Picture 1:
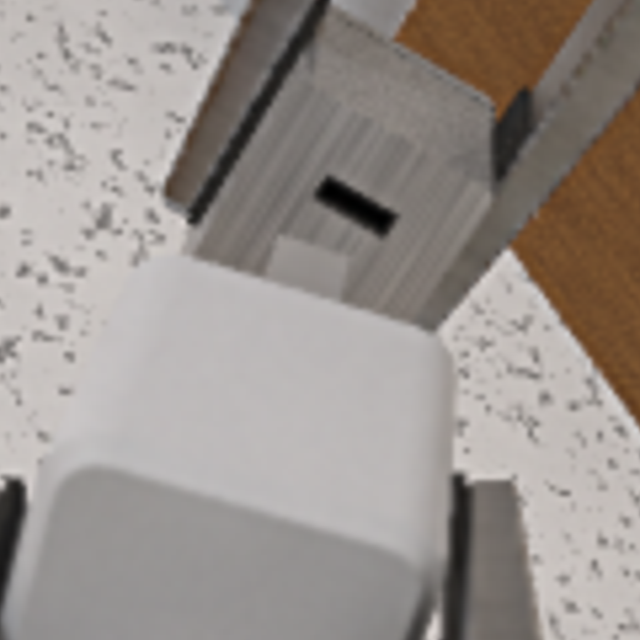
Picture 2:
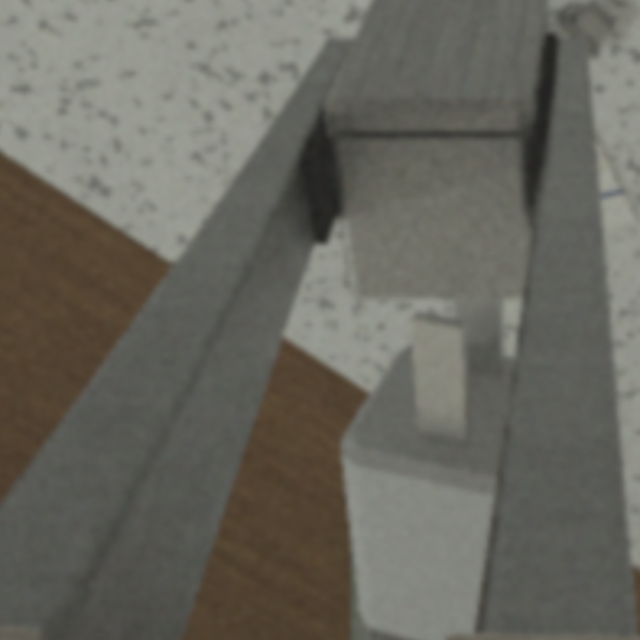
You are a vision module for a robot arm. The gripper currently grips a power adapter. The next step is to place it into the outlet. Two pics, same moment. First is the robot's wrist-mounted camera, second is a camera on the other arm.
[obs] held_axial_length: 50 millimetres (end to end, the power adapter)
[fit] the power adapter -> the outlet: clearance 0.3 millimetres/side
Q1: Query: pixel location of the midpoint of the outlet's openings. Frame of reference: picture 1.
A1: (320, 261)
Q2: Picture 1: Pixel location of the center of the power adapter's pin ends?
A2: (291, 316)
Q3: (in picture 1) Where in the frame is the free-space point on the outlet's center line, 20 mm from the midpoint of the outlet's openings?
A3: (299, 363)
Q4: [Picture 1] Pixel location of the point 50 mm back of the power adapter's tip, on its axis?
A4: (210, 634)
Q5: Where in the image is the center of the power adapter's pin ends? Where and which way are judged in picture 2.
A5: (457, 284)
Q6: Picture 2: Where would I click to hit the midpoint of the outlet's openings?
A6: (460, 218)
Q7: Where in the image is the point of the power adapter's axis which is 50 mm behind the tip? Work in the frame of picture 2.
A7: (473, 578)
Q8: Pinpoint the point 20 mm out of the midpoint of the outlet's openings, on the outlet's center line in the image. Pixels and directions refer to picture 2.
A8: (471, 350)
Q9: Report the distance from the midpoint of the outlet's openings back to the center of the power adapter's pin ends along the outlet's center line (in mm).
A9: 11 mm
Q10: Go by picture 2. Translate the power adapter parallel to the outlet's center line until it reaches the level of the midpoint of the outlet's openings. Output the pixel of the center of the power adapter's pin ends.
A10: (451, 212)
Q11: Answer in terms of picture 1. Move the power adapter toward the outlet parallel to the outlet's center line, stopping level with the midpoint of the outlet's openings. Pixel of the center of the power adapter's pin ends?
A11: (303, 264)
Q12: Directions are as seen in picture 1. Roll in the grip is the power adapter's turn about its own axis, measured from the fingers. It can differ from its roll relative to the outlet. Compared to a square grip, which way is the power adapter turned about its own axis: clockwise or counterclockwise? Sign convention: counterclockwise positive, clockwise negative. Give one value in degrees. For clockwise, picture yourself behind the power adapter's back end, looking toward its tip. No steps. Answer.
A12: -20
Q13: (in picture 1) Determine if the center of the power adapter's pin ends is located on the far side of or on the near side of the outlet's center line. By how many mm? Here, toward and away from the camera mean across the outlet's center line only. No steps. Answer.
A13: Far side, 1 mm
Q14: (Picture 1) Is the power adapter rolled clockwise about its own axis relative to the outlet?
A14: No
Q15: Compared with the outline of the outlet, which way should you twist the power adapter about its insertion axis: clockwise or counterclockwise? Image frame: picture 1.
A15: Twist it clockwise.
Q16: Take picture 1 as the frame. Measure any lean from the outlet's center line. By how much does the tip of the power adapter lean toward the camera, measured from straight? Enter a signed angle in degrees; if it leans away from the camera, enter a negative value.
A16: -2°
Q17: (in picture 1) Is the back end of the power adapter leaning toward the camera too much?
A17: Yes
